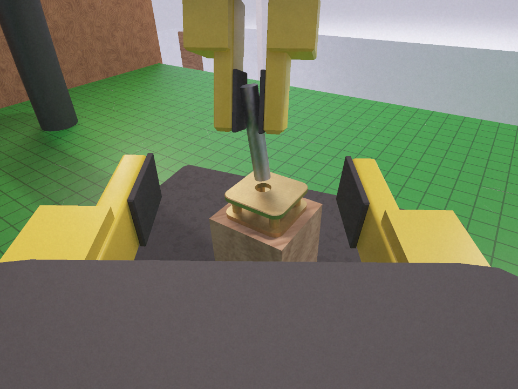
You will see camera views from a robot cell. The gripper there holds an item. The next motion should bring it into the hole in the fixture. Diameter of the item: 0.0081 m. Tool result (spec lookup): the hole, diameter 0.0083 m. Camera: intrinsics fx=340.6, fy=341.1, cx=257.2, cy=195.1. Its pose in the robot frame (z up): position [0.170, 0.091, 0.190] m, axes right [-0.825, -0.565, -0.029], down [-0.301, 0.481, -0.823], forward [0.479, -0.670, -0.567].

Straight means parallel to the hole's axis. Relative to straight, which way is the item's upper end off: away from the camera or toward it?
Its upper end is off away from the camera.
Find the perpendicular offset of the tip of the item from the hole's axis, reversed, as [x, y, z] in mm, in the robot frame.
[-0.6, 0.7, 0.0]
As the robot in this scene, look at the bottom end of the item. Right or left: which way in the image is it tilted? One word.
right
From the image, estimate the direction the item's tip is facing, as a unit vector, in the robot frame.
[-0.16, 0.03, -0.99]
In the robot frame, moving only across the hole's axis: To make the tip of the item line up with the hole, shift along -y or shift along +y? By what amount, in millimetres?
1 mm +y
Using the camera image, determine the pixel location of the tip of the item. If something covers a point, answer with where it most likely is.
[262, 177]
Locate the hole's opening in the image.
[263, 187]
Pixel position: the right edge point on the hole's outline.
[271, 187]
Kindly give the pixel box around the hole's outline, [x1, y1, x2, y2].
[254, 183, 271, 192]
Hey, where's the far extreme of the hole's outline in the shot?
[263, 183]
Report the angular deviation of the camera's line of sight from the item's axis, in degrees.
65
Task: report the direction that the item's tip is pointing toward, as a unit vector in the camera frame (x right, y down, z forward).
[0.14, 0.87, 0.46]
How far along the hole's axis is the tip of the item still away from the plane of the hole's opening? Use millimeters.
5 mm
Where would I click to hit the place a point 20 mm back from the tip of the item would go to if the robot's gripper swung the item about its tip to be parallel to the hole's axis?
[261, 140]
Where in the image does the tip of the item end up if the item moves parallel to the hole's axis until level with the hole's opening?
[262, 186]
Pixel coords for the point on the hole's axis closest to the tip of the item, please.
[262, 178]
